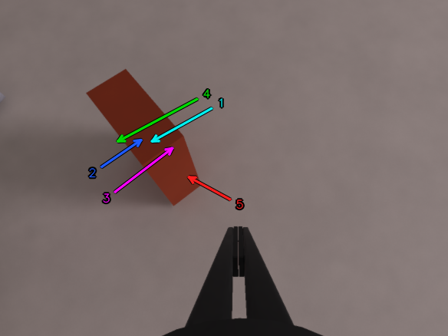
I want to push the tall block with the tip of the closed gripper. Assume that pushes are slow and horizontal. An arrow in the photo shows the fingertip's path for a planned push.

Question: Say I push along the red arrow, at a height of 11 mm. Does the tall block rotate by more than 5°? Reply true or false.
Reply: false
